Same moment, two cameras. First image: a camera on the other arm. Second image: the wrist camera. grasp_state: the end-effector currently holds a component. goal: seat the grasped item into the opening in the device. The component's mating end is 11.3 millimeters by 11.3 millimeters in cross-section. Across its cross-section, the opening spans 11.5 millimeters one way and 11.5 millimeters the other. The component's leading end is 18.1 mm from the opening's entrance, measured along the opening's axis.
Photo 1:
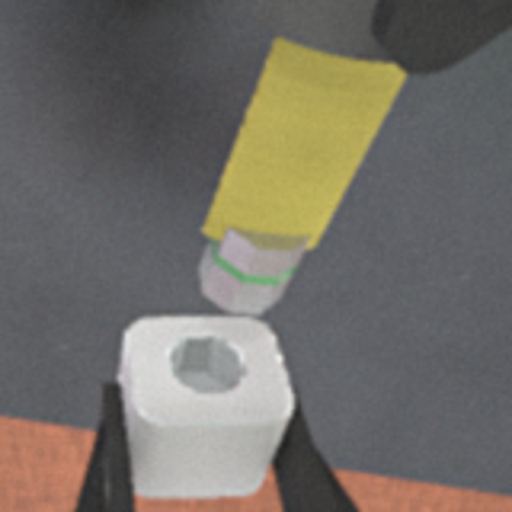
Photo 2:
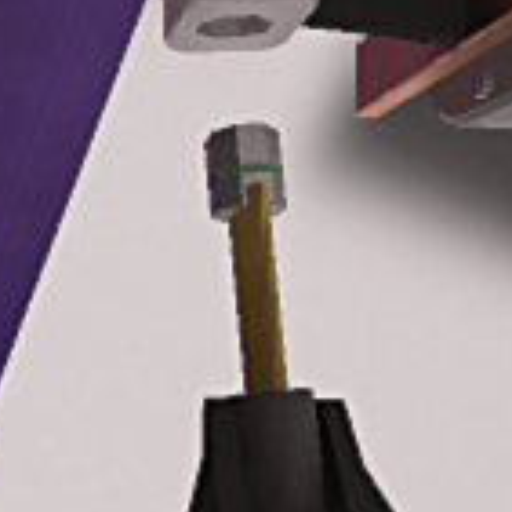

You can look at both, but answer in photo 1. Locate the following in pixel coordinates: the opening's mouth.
[206, 362]
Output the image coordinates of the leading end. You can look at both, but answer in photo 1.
[237, 286]
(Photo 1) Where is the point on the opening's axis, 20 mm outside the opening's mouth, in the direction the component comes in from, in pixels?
[228, 277]
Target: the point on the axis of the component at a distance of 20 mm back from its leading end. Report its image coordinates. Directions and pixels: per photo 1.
[284, 181]
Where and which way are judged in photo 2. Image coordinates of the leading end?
[240, 134]
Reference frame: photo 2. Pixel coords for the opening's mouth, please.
[233, 28]
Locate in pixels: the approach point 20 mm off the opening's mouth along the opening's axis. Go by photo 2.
[239, 148]
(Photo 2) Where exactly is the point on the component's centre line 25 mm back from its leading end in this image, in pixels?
[255, 286]
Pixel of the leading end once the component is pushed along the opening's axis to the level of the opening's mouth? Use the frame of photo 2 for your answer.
[235, 25]
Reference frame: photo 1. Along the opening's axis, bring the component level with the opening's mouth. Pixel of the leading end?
[216, 362]
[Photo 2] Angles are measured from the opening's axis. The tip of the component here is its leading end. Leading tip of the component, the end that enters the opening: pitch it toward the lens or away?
Toward the lens
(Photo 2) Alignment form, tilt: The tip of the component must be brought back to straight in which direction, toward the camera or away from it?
The tip must be brought back 6° toward the camera.
